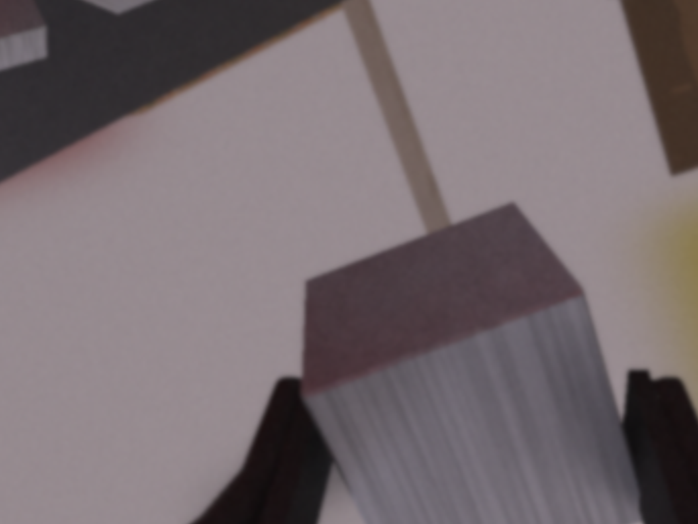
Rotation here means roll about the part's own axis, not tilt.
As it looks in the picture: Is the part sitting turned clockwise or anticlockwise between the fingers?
anticlockwise

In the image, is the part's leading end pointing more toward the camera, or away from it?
away

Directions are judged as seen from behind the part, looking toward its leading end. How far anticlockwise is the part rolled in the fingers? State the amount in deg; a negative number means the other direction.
19

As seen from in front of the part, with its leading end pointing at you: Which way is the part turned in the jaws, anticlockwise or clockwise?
clockwise

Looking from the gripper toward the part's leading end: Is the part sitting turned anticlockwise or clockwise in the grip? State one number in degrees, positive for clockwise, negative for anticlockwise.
-19
